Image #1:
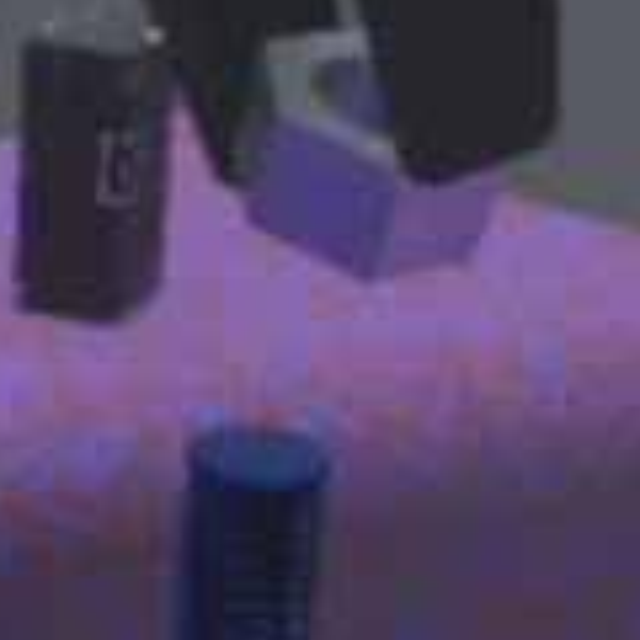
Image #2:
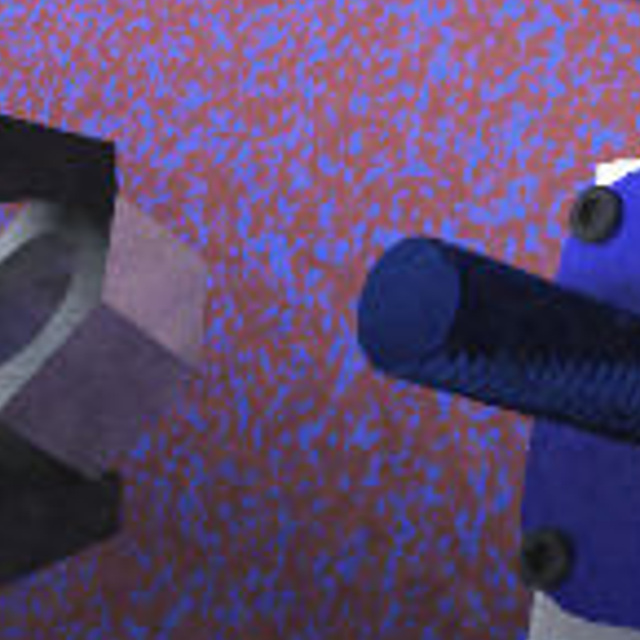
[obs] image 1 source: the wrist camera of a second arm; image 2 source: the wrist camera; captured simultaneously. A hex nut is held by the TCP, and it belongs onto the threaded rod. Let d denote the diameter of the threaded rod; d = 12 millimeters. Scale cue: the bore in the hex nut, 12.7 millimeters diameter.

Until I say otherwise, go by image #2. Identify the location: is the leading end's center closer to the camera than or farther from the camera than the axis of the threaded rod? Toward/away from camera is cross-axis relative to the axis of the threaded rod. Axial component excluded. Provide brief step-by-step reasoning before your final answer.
Image #2: leading end at (113, 369), threaded rod at (402, 303)
Image #1: leading end at (350, 208), threaded rod at (259, 448)
Let g be the gap along the axis, d the offset away from image #2's camera, and s the offset downward in image #2
s ≈ 11.3 mm
In image #2 it looks 19.7 mm out along the axis: 0.76 g + 0.65 d - 0.03 s = 19.7
In image #1 it looks 5.4 mm across the axis (right is positive): 0.86 d - 0.51 s = 5.4
Solving: g = 15.3 mm, d = 13.0 mm
Answer: Farther
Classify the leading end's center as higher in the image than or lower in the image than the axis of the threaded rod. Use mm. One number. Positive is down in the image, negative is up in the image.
11.3
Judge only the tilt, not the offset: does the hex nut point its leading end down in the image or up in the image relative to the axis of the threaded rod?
Down
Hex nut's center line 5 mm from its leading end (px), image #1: (368, 155)
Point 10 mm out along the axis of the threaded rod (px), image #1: (271, 327)
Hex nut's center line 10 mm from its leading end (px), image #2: (16, 302)
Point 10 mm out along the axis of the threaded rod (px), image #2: (307, 271)
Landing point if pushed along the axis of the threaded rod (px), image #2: (265, 408)
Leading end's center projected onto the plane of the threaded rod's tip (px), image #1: (329, 384)
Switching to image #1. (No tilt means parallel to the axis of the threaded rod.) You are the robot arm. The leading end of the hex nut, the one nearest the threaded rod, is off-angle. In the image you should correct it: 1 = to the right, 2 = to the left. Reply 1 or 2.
1
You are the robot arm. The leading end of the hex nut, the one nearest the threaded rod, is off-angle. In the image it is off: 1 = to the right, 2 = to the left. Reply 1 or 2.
2
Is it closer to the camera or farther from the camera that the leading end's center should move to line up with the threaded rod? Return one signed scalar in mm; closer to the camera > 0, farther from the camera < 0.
16.5
